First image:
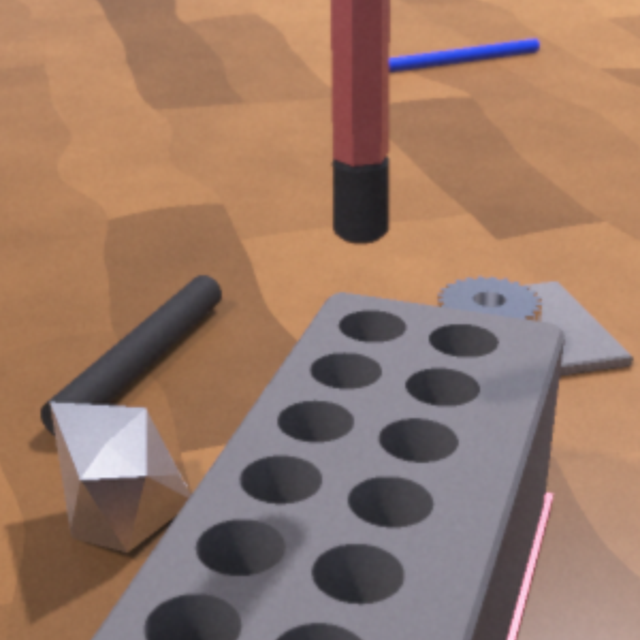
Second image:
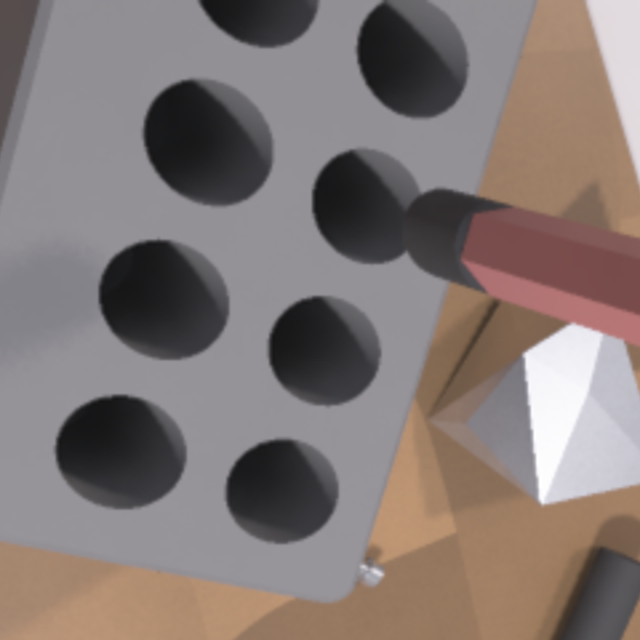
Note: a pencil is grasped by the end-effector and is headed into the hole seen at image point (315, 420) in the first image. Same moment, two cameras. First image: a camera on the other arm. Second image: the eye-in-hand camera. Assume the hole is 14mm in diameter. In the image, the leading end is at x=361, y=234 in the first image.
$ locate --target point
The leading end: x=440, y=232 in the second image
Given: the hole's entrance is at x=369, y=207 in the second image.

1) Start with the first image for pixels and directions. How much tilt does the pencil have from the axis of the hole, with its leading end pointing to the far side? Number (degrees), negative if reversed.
1.2

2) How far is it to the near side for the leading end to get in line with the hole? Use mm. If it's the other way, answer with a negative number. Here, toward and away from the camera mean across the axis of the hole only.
-2.0

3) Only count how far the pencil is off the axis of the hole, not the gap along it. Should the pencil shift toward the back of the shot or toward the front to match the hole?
Toward the back
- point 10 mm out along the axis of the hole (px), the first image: x=316, y=373
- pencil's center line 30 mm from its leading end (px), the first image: x=360, y=55
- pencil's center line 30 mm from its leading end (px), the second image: x=586, y=275
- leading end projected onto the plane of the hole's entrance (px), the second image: x=309, y=184
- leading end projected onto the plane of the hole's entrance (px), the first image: x=355, y=427

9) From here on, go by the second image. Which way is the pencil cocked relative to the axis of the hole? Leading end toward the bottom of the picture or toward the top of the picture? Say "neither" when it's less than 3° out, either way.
neither

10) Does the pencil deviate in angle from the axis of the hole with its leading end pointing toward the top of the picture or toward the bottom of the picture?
down

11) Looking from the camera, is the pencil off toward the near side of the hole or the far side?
Near side

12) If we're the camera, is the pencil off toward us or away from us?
toward us
